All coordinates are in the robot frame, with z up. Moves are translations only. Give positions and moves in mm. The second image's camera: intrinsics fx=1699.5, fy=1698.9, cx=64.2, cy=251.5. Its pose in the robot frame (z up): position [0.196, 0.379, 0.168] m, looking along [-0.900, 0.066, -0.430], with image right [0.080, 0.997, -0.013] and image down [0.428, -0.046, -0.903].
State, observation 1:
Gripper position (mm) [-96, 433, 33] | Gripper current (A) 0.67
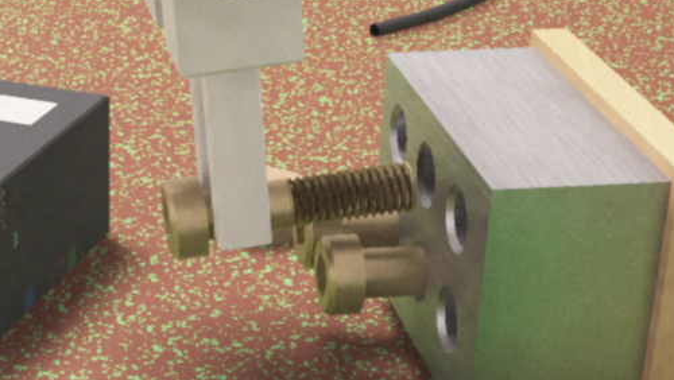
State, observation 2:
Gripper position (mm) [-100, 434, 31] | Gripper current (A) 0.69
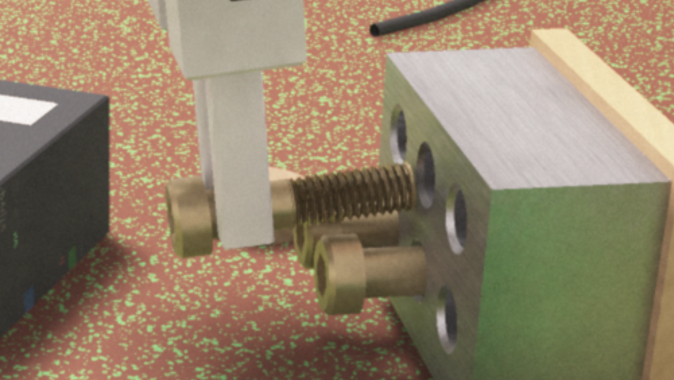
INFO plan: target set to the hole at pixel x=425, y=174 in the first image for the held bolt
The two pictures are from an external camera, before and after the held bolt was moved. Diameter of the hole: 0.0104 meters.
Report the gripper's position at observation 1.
[-96, 433, 33]
